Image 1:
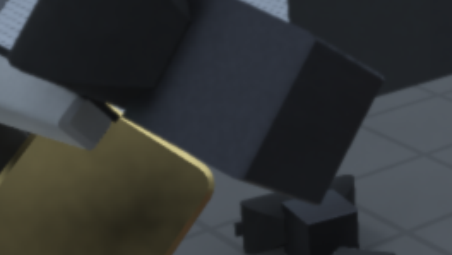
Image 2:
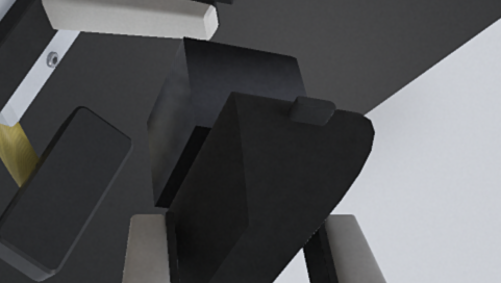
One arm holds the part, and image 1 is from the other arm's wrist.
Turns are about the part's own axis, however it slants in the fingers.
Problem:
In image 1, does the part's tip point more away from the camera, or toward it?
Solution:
Toward

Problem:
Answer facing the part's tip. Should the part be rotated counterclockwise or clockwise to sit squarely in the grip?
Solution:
Clockwise

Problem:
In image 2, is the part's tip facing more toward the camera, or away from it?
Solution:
Away
